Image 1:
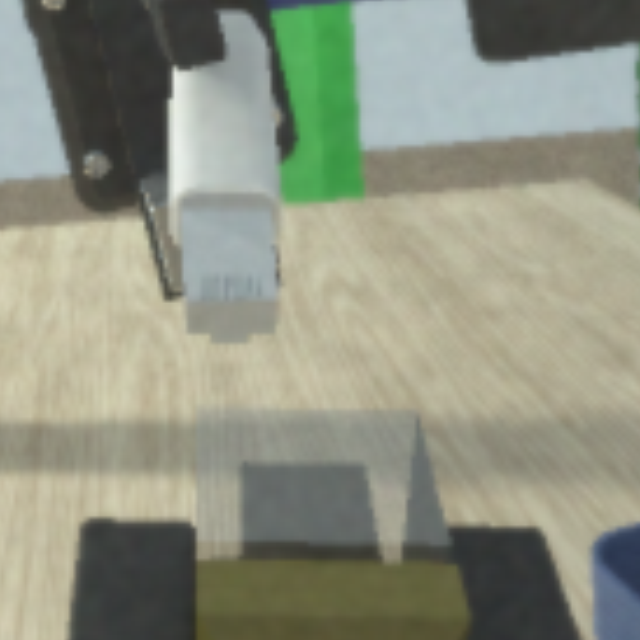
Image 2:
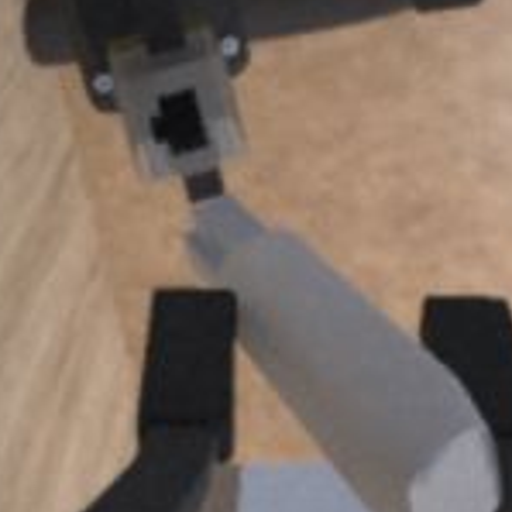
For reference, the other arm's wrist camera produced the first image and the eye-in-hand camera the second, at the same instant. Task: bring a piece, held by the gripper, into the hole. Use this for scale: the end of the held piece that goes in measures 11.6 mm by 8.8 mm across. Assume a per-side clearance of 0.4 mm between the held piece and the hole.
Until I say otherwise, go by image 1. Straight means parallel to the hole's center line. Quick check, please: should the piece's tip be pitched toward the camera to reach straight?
Yes

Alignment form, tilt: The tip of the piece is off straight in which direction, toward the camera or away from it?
The tip is off straight by 16° away from the camera.

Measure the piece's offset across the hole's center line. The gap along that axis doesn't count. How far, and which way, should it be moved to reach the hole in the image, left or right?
6.3 mm right
